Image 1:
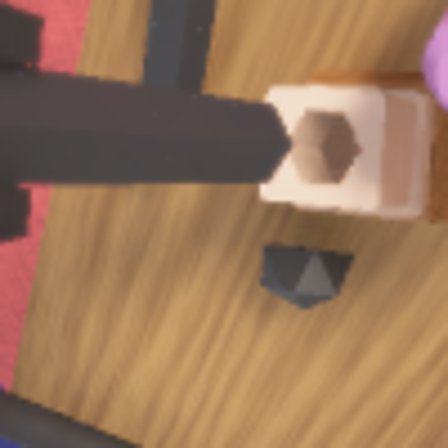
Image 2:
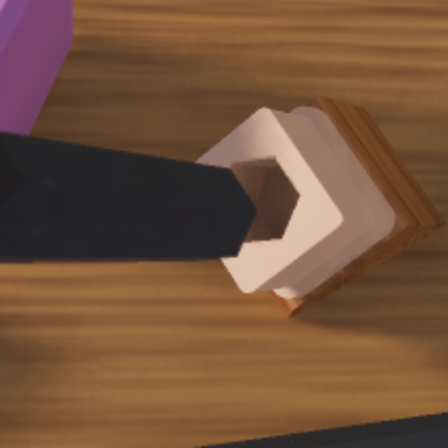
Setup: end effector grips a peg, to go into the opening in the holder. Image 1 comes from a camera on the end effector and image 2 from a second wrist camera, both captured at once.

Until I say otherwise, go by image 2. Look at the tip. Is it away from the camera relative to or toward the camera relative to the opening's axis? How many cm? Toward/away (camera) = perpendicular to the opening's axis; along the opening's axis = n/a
toward, 0.23 cm

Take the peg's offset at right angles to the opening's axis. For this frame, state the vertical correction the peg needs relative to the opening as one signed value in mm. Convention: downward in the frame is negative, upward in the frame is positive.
+2.6 mm

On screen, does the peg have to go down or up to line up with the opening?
Up

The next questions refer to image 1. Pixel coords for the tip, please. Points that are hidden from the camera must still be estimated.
[254, 142]

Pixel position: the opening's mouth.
[321, 147]

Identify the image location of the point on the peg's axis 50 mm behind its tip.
[95, 131]

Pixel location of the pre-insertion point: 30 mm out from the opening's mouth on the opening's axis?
[252, 140]

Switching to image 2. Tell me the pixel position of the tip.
[213, 215]

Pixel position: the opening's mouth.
[255, 200]

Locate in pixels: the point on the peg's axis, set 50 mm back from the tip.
[30, 202]

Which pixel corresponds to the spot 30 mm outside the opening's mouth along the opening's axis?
[177, 197]

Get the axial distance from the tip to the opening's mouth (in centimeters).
2.21 cm

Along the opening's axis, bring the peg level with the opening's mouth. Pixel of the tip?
[267, 216]

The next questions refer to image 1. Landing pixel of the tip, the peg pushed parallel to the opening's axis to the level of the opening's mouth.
[305, 147]
